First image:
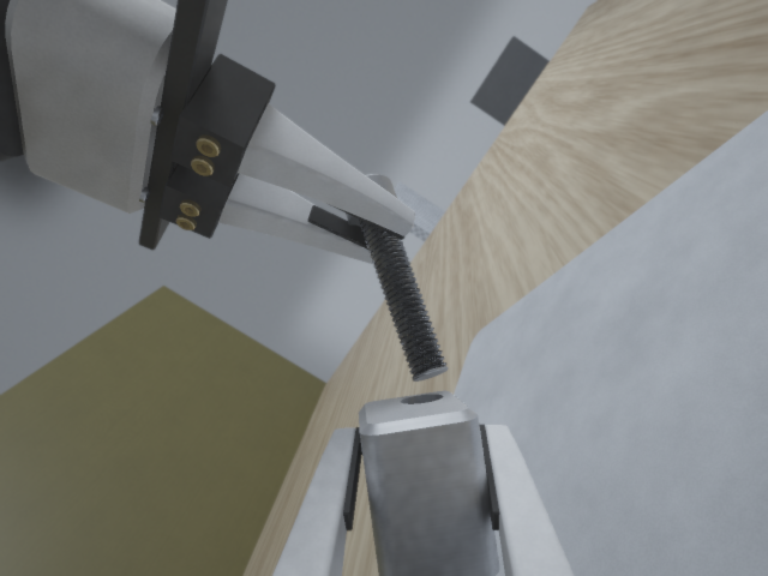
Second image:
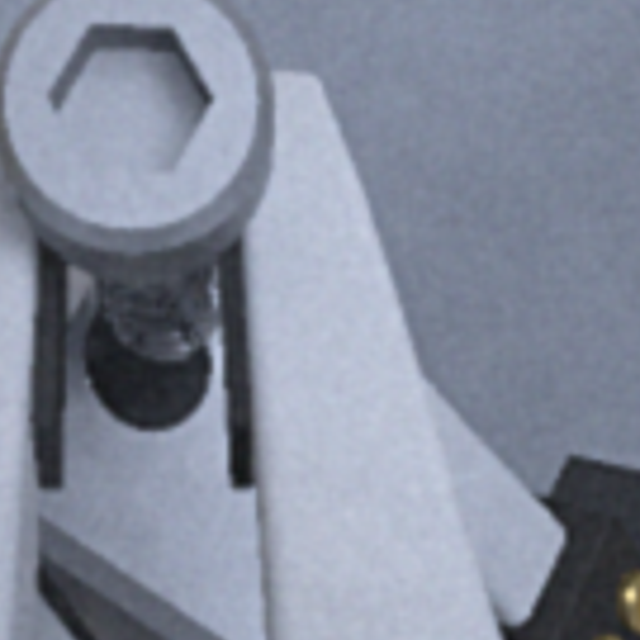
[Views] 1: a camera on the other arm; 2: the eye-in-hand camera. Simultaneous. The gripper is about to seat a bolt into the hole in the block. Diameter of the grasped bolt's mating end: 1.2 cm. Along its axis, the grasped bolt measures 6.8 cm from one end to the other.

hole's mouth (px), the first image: (421, 398)
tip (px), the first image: (430, 375)
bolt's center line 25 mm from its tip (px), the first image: (404, 300)
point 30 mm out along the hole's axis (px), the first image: (407, 298)
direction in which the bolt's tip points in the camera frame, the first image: [0.30, 0.90, -0.32]
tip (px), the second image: (164, 294)
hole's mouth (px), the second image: (148, 358)
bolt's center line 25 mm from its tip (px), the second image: (154, 238)
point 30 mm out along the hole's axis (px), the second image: (258, 305)
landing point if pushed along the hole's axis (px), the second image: (145, 305)
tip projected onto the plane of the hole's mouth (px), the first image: (433, 395)

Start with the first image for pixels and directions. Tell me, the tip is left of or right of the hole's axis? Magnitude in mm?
3.7 mm right

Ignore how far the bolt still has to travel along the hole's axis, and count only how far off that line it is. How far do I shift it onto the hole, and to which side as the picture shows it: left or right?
3.7 mm to the left

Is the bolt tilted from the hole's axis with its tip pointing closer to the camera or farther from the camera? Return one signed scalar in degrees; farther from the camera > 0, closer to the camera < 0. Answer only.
-16

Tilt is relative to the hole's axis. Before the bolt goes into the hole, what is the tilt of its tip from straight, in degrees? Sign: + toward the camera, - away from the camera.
+16°

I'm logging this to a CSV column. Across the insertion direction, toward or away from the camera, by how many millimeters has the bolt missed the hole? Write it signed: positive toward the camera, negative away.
-3.0

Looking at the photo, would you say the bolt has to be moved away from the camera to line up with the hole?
No

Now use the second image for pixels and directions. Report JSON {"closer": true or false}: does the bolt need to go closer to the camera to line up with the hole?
{"closer": true}

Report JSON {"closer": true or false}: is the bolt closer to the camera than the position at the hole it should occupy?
{"closer": false}
